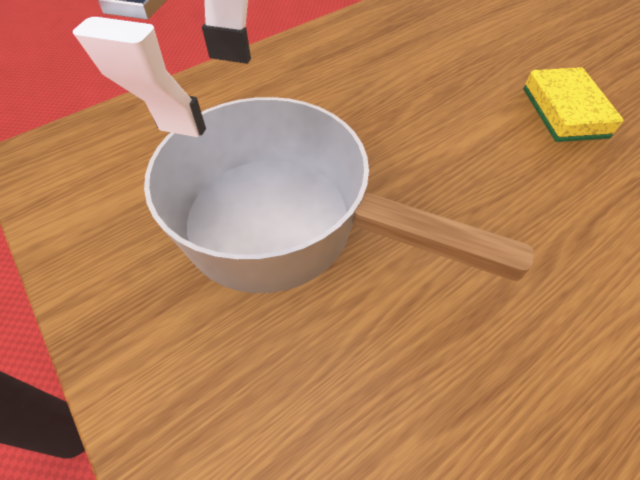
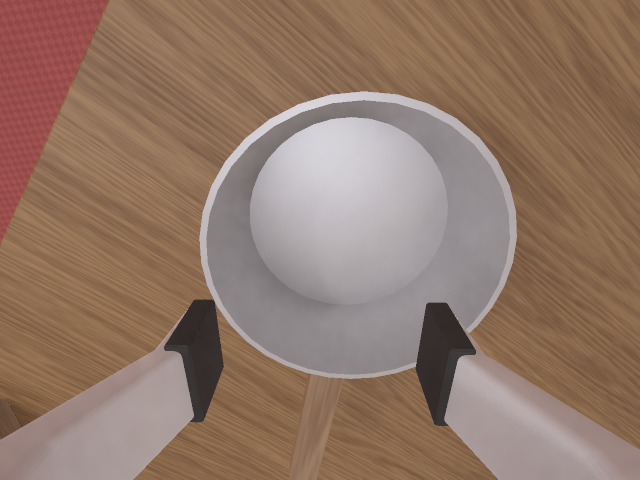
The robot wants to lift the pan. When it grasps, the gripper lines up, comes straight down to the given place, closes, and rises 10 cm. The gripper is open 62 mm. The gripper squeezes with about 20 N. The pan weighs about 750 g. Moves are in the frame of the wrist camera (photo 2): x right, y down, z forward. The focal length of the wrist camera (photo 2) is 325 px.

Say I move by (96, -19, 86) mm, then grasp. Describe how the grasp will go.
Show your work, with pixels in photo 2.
Open fingertips: (433, 257) and (541, 258)
Their height above the table: 54 mm
Way in: clear.
The fingers overlap it by 12 mm from their tips.
Width at the pads: 7 mm
Once gripped, the pads press on it about 5° from head-on.
Weight: about 750 g
Center of mass: (348, 241), 82 mm horizontally from the middle of where it's gripped
That's more twist than the pads can resist.
Answer: It swings in the fingers, since they grip too far from its center of mass.

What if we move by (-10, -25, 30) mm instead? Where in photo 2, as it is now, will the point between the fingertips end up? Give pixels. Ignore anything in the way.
(295, 251)

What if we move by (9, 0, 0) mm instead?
(347, 336)

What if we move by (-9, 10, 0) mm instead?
(290, 369)

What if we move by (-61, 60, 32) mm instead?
(169, 460)

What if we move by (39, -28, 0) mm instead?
(446, 245)

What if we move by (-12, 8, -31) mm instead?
(266, 416)

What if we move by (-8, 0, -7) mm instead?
(292, 343)

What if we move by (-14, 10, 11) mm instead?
(278, 356)
